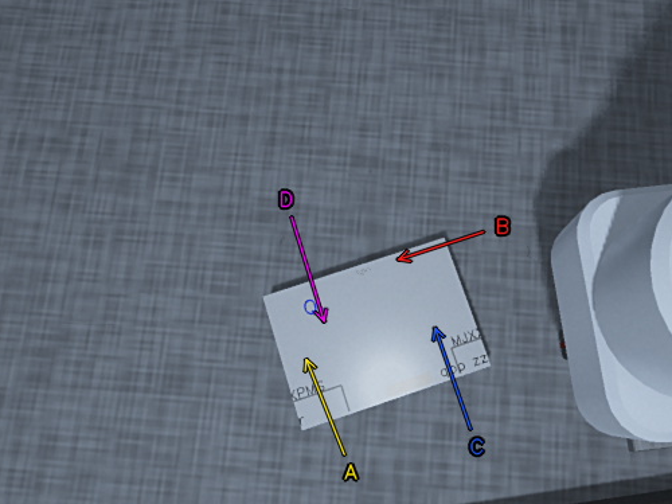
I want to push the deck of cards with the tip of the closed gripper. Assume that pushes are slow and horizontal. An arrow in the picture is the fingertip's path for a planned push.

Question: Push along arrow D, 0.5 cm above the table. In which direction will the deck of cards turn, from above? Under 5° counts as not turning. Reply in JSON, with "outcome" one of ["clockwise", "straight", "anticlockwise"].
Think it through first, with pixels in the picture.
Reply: The push goes from (291, 217) to (324, 321).
In the picture, it goes mostly down.
The center of mass is at (376, 333).
The push's line passes left of the center of mass.
Pushing down, left of the center of mass, turns it counterclockwise.
Answer: {"outcome": "anticlockwise"}
